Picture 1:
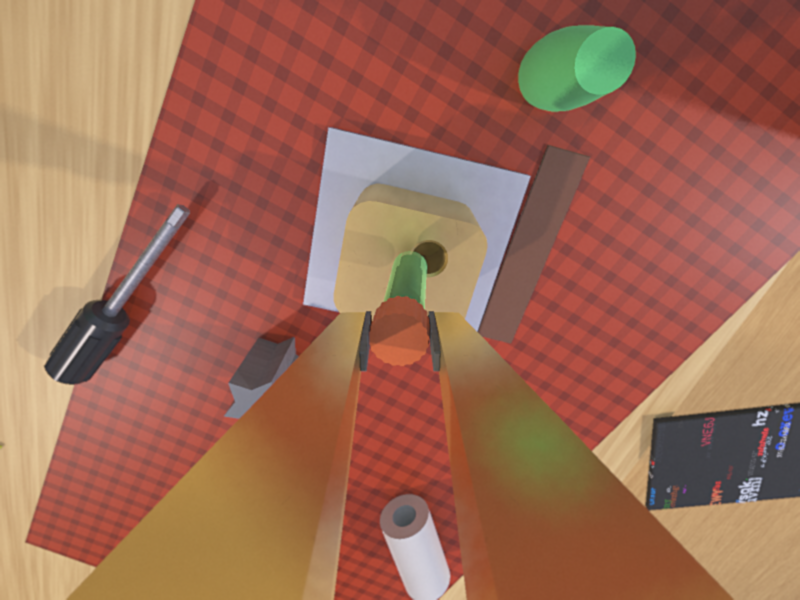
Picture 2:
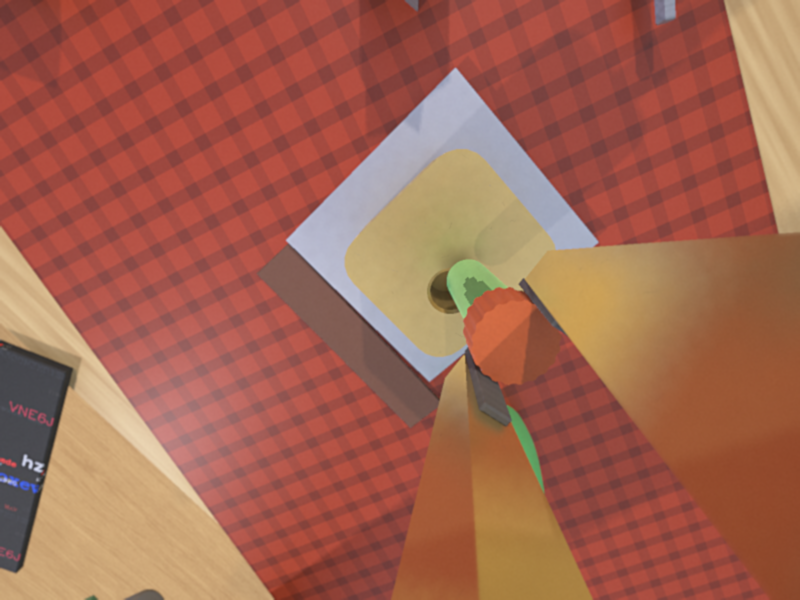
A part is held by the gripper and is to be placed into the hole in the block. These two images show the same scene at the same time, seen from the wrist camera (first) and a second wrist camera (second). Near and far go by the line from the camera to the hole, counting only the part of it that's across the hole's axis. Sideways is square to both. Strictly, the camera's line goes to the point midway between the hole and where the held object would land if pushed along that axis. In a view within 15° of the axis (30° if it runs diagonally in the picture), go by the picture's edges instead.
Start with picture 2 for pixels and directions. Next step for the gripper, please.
Tilt the part's rear end 2 degrees left, pivoting on its tip. Shift the part 6.6 mm left and 4.2 mm away from the camera. Then guide it straight in.
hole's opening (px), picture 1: [428, 259]
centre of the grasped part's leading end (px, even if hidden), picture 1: [409, 266]
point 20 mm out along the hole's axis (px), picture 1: [430, 276]
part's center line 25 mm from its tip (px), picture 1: [406, 290]
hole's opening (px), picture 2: [450, 291]
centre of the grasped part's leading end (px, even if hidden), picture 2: [467, 279]
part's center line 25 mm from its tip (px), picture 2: [481, 298]
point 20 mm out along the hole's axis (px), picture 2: [456, 308]
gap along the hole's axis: 9.3 mm
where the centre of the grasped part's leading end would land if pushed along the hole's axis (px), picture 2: [464, 273]
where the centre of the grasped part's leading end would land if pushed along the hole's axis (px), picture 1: [410, 259]
